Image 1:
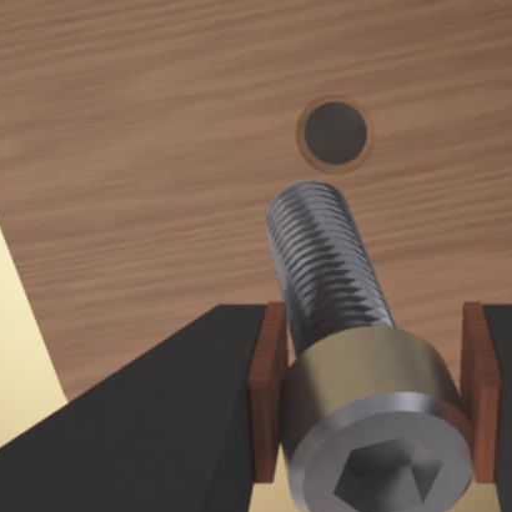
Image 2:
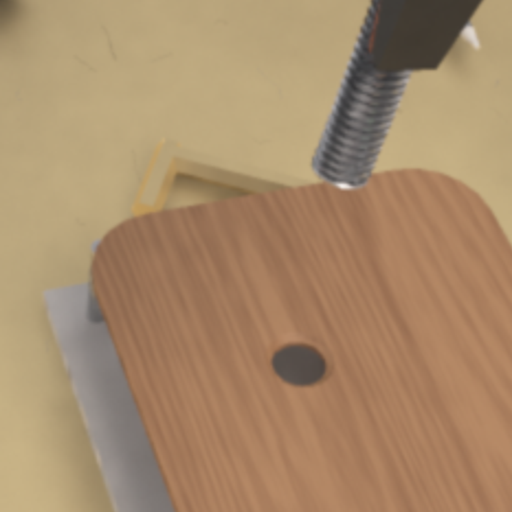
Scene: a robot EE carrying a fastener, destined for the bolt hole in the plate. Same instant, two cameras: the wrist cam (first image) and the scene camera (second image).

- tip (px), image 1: [307, 217]
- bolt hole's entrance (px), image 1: [335, 135]
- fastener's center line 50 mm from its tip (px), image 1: [381, 456]
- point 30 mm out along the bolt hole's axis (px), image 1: [329, 173]
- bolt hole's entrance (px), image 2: [299, 359]
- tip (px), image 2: [339, 173]
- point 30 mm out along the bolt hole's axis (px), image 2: [321, 273]
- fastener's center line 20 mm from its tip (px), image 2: [373, 85]
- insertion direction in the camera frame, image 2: [-0.06, 0.59, 0.81]
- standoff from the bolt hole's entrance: 62.1 mm
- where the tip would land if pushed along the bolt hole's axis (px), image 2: [291, 365]
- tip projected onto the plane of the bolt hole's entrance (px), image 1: [327, 124]
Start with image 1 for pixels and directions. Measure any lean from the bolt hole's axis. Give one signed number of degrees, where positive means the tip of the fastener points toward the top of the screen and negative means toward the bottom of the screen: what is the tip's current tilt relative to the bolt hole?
10.7
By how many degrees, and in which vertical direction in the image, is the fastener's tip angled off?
10.7° up
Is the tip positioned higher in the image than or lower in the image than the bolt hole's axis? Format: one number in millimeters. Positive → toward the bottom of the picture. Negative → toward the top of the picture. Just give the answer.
-2.1
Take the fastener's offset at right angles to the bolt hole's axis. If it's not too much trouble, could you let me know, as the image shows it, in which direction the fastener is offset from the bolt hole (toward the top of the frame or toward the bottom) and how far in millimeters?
Toward the top of the frame, 2.1 mm
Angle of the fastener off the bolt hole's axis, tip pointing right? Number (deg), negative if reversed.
-11.4
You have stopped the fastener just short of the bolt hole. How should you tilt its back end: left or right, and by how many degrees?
Left, 11.4°
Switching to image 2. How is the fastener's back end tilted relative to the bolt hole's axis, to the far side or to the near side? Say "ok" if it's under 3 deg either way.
far side
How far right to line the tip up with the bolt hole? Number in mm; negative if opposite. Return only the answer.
1.5
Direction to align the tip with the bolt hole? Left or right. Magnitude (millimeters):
right, 1.5 mm
